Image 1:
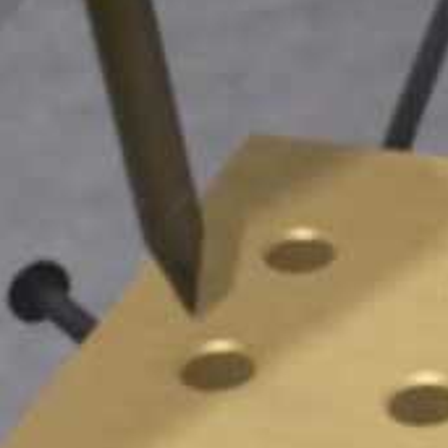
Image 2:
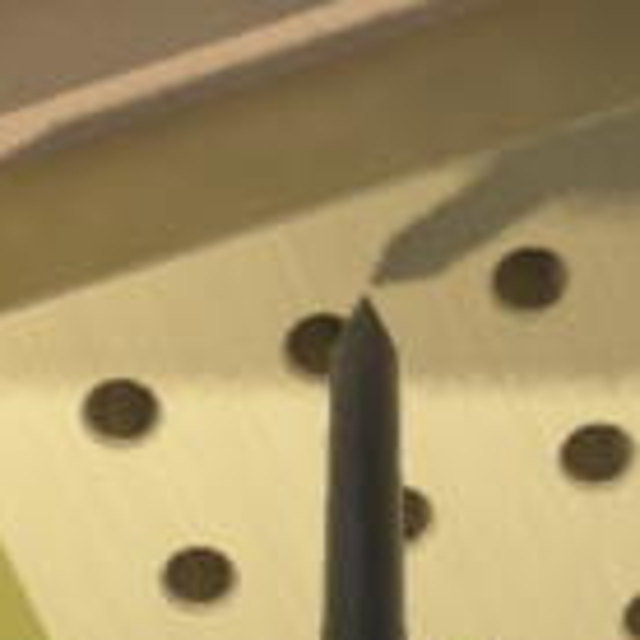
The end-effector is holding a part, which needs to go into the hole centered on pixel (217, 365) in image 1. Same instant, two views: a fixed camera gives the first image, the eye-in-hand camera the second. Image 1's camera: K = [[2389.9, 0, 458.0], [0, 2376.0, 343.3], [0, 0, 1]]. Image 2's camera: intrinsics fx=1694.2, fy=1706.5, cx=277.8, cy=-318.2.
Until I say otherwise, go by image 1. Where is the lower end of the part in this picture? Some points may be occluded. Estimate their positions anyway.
[191, 311]
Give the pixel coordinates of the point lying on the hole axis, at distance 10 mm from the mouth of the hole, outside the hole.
[204, 269]
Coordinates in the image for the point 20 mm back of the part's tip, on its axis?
[145, 115]
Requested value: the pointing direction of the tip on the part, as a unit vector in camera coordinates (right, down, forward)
[0.13, 0.81, 0.57]
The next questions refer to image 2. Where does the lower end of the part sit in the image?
[364, 298]
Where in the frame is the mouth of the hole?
[324, 349]
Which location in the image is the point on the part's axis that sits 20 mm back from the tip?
[364, 454]
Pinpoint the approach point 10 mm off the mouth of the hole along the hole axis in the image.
[327, 430]
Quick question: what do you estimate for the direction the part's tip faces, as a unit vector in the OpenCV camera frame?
[0.05, -0.22, 0.97]
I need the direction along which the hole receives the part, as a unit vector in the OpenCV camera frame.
[0.00, -0.28, 0.96]
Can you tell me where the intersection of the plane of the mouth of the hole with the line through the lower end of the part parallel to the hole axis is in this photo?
[364, 287]
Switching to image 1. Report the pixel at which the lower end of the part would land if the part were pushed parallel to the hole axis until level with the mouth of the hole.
[193, 324]
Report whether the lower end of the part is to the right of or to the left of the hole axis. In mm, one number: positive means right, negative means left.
-1.6
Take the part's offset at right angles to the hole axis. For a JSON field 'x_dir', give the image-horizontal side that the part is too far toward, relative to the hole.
left
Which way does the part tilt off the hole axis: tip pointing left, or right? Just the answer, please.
Right
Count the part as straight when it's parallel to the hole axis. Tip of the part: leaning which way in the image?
Right
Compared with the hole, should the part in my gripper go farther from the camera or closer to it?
It should go closer to the camera.
